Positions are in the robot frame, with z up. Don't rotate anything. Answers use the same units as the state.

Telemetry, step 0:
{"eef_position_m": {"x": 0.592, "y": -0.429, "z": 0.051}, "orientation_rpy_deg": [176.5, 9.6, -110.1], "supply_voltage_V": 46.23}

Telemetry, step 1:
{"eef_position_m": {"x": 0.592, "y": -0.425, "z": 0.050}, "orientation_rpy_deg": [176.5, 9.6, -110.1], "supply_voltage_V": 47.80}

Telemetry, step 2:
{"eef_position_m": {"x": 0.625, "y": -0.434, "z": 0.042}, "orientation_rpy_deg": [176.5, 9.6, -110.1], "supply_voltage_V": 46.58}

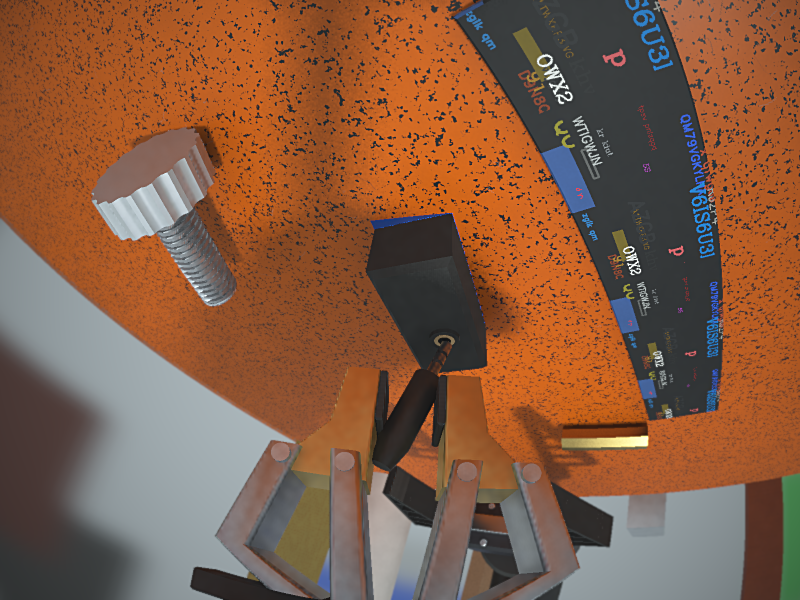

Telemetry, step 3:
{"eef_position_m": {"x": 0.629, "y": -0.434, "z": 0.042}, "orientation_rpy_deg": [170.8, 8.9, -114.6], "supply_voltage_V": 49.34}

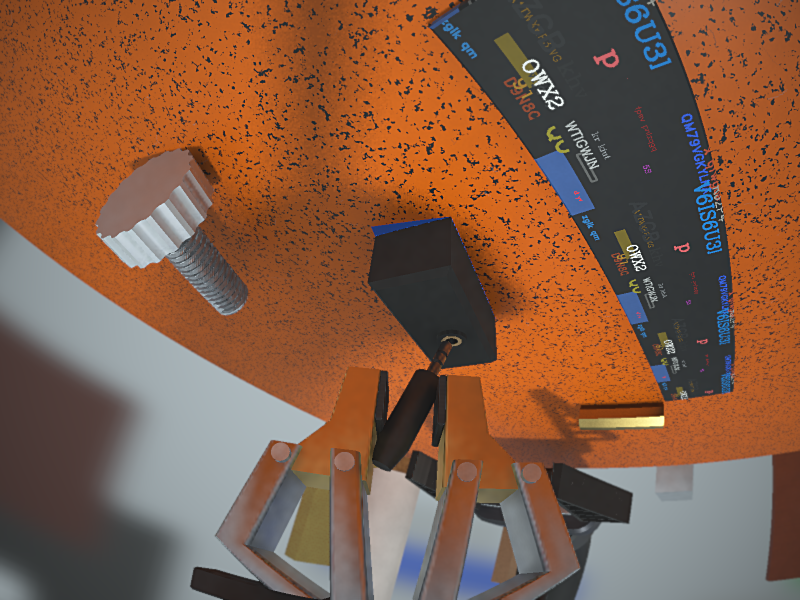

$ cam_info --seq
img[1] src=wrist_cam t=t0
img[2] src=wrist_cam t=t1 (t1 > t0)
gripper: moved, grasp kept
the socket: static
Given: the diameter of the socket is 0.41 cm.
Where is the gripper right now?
{"x": 0.629, "y": -0.434, "z": 0.042}
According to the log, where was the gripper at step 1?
{"x": 0.592, "y": -0.425, "z": 0.050}
